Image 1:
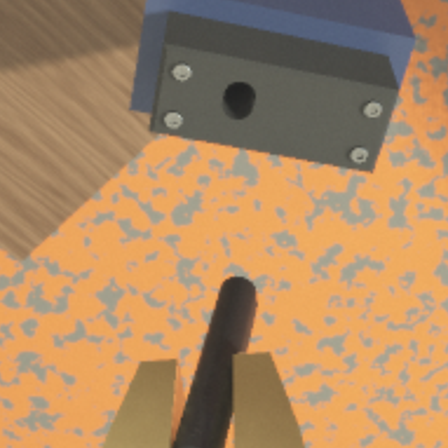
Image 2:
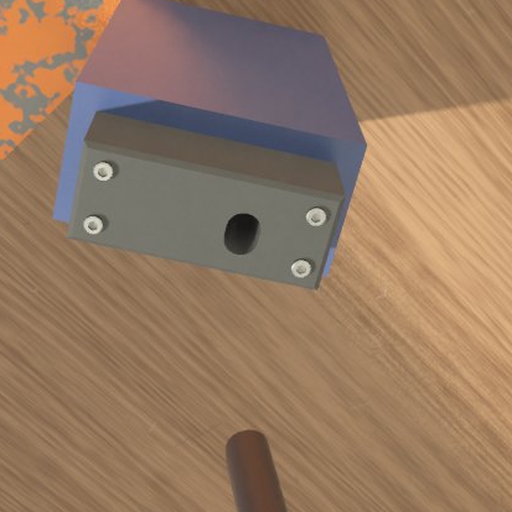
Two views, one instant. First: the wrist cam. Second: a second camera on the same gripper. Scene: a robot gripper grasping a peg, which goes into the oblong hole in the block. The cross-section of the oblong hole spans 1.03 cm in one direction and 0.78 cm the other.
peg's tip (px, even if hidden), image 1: (239, 296)
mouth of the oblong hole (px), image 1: (238, 100)
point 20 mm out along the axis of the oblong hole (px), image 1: (238, 138)
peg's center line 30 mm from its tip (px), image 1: (210, 406)
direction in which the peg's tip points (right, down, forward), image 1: [0.11, -0.52, 0.85]
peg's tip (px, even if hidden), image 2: (246, 452)
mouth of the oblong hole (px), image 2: (242, 234)
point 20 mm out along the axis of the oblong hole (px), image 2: (243, 273)
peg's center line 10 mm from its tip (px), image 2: (258, 497)
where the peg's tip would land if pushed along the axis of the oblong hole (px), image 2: (241, 235)
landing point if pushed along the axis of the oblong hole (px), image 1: (239, 99)

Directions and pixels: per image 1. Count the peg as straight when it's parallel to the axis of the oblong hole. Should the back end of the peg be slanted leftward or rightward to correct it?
It should be slanted rightward.

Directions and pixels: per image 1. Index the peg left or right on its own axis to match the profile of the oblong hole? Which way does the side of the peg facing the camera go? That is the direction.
right

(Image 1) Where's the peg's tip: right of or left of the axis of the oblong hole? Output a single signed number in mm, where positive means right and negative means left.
0

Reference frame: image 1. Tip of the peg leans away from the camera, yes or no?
Yes

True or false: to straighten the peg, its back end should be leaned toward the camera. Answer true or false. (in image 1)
false
